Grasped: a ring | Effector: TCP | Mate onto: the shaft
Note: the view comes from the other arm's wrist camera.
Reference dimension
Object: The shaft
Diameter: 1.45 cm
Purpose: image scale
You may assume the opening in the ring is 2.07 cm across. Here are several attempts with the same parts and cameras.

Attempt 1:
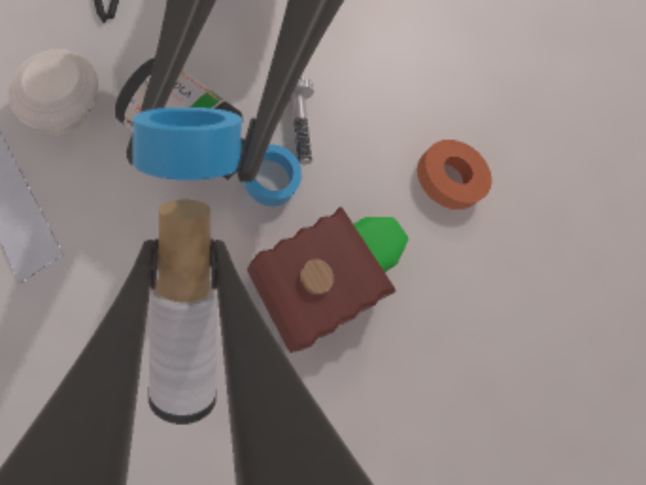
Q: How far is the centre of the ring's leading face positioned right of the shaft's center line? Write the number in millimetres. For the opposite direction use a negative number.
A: 0
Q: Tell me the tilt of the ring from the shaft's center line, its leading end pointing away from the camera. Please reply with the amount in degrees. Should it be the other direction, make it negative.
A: 0
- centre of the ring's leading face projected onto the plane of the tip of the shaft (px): [186, 213]

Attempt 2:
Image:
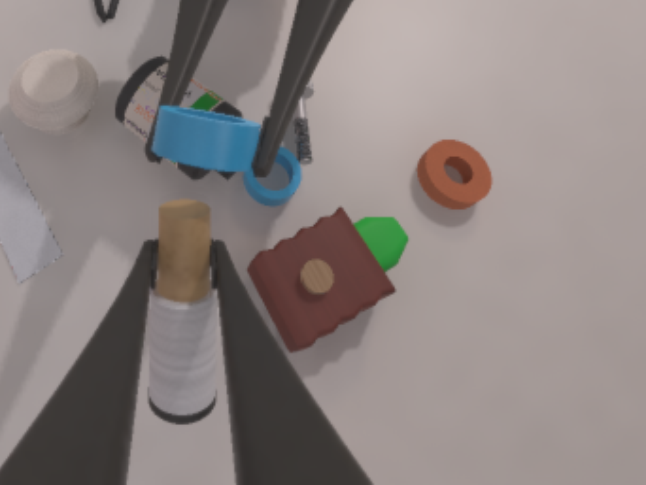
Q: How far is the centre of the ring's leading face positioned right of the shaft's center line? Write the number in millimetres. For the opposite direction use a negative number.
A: 5
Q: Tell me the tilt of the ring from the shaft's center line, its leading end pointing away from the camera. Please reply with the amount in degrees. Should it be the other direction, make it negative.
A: -7
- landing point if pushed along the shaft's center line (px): [201, 203]
